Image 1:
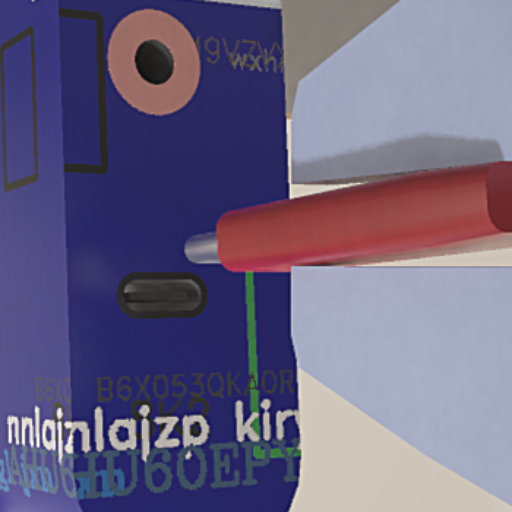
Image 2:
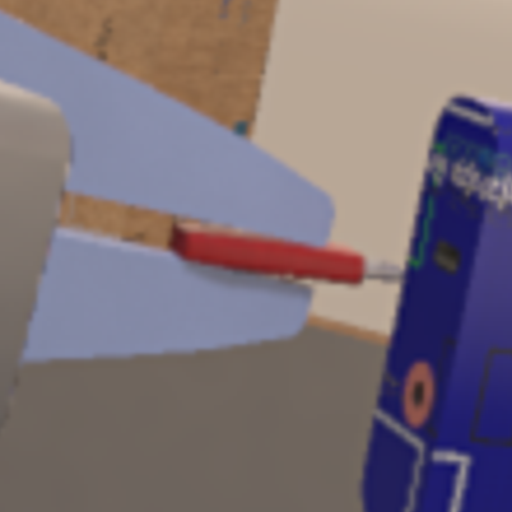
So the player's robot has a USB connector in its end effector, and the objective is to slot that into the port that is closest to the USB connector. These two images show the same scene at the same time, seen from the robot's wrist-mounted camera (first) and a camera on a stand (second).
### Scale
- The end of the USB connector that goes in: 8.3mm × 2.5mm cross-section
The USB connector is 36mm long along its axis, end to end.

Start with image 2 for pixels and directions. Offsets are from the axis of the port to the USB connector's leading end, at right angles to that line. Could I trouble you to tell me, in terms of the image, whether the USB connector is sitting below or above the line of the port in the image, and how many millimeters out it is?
Below, 3.5 mm
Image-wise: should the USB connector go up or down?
Up
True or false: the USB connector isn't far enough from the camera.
False
